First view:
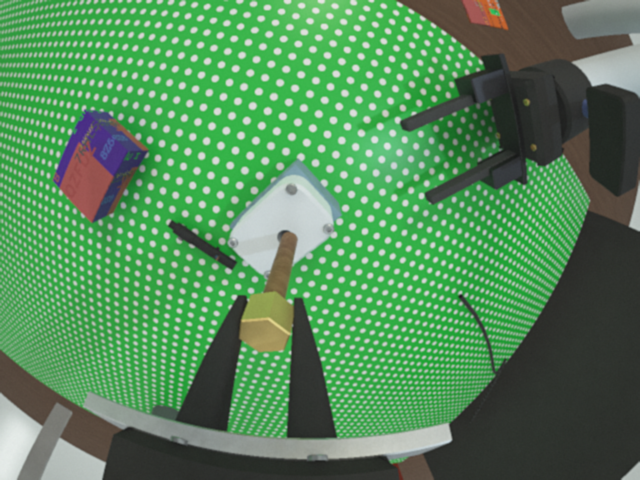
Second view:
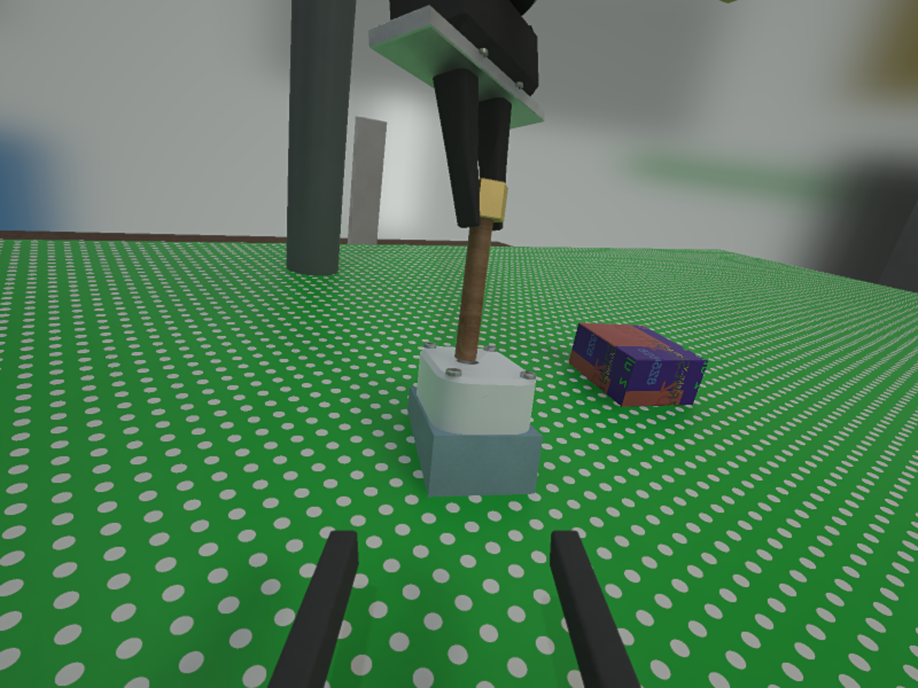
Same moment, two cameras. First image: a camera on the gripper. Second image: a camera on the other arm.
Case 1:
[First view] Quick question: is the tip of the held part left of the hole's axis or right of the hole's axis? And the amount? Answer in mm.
right, 2.6 mm
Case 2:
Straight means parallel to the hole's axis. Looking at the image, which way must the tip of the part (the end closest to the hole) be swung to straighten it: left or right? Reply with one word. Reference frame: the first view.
left
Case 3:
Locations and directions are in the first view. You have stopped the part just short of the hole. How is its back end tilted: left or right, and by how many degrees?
Left, 2°
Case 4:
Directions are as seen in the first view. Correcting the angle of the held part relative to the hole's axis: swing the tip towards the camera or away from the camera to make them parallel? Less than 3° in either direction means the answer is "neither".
neither
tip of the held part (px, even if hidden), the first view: [289, 239]
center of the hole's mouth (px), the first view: [285, 237]
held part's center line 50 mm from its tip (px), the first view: [274, 294]
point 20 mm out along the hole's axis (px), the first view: [281, 255]
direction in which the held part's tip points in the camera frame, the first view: [0.06, -0.45, 0.89]
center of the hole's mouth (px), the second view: [467, 361]
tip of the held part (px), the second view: [465, 358]
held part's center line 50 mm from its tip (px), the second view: [479, 240]
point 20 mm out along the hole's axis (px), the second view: [472, 316]
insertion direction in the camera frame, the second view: [-0.10, 0.98, 0.18]
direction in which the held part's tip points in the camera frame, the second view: [-0.11, 0.98, 0.14]
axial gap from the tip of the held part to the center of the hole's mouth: 1.7 mm
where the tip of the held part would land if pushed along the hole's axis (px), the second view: [464, 362]
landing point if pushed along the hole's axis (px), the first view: [290, 237]
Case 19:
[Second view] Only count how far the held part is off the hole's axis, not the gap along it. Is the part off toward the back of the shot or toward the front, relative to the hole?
Toward the front
